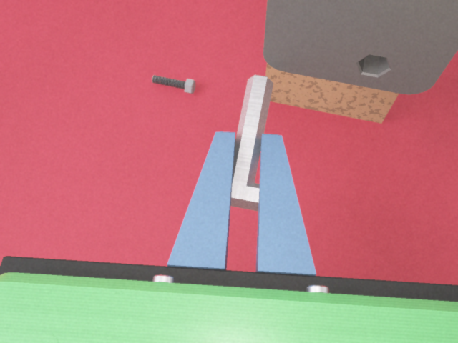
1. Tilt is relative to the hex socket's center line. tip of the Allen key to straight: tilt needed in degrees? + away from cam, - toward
+13°
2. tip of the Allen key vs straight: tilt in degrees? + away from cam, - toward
-13°
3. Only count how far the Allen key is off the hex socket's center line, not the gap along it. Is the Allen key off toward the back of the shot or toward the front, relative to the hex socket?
Toward the back
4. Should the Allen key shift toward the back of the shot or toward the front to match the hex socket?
Toward the front
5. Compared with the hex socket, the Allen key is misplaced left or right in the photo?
Left
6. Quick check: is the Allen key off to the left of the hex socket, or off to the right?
It's off to the left.
